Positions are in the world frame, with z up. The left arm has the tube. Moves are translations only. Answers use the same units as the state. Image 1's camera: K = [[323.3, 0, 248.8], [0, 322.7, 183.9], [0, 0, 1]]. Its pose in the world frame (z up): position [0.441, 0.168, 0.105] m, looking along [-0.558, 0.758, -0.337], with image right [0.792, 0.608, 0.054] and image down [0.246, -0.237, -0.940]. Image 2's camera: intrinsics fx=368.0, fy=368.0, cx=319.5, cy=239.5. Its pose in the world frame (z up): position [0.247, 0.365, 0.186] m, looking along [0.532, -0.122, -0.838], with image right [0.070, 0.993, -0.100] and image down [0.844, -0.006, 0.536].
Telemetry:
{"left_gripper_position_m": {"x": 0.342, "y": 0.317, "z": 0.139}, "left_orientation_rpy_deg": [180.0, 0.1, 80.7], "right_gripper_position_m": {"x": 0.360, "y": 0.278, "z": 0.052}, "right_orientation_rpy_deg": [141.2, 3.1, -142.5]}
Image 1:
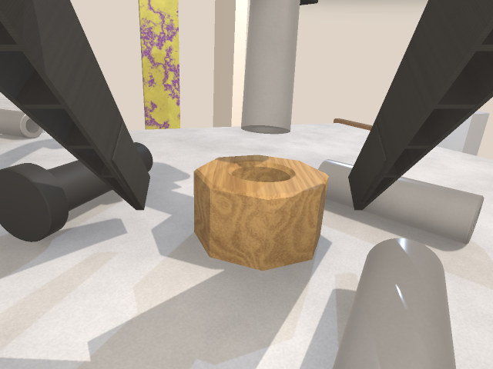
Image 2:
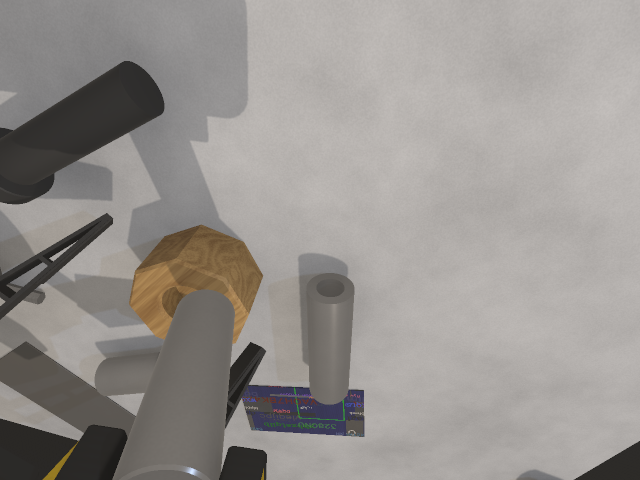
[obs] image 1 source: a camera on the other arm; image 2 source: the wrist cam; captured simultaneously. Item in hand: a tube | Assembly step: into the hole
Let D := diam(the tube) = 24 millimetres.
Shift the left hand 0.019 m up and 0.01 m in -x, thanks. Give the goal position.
{"x": 0.332, "y": 0.317, "z": 0.158}
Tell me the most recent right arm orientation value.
[141.2, 3.1, -142.5]
